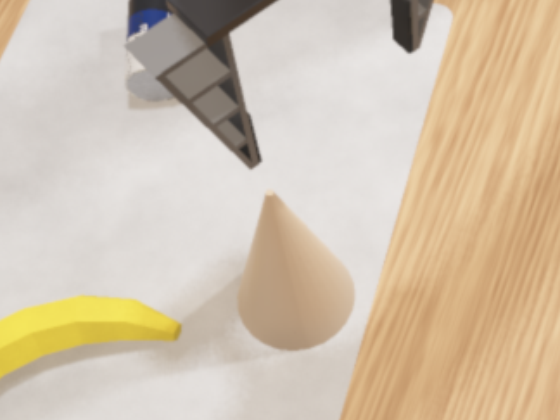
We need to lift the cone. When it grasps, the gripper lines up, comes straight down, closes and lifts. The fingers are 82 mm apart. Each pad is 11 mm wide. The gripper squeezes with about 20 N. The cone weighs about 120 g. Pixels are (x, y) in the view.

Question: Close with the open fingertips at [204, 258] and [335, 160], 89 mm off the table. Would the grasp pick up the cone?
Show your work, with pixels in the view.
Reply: Way in: clear.
The fingers overlap it by 21 mm from their tips.
Width at the pads: 14 mm
Once gripped, the pads press on it about 15° from head-on.
Weight: about 120 g
Center of mass: [290, 272], 3 mm horizontally from the middle of where it's gripped
The pads can hold that.
Answer: Yes
